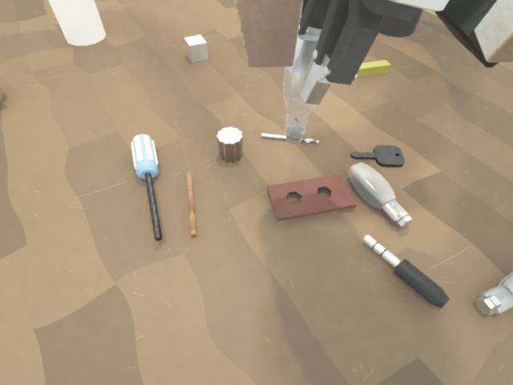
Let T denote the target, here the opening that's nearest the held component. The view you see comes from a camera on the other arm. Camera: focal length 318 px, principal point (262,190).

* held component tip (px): (293,140)
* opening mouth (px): (293,197)
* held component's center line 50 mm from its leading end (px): (306,65)
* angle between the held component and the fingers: 14 degrees
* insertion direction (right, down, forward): [-0.03, 0.63, 0.78]
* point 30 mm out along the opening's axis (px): (298,172)
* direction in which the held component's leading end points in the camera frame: [-0.08, 0.76, 0.65]
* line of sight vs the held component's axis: 59 degrees
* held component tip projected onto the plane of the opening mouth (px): (285,197)
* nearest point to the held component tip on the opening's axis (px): (303,140)

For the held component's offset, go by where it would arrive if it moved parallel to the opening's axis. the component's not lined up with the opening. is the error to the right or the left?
to the left

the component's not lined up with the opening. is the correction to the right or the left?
to the right

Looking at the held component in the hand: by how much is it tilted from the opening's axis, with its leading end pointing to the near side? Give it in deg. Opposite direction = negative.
11
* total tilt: 11 degrees
